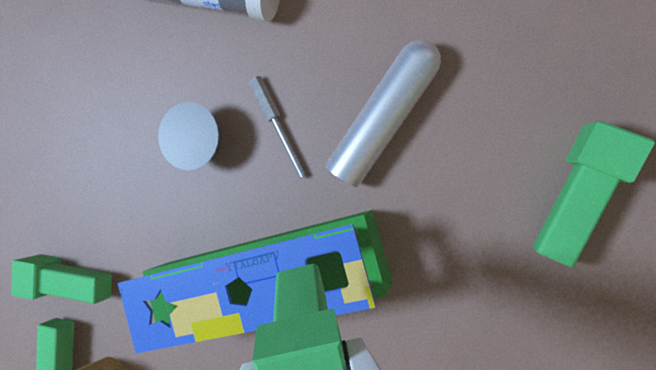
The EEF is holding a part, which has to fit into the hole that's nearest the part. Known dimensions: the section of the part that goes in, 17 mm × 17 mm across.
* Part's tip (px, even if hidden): (301,286)
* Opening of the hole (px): (327,272)
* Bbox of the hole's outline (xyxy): [304, 250, 349, 294]
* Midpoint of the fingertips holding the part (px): (305,361)
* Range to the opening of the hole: 23.0 cm
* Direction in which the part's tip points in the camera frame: [0.00, -0.23, 0.97]
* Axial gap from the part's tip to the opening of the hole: 34.8 mm
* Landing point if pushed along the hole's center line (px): (323,268)

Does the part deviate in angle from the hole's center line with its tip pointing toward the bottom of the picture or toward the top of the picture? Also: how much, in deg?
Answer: 11 degrees up

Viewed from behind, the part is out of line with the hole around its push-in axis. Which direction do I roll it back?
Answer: Counterclockwise

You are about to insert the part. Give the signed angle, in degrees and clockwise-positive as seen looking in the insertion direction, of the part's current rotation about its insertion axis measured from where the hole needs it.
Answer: +4°

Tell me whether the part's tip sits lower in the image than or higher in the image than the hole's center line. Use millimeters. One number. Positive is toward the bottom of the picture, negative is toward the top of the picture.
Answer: -2.0

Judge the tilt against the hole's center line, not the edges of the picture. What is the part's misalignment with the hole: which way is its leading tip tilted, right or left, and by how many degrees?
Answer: Left, 18 degrees

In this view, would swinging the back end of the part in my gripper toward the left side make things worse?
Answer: No
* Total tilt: 21 degrees
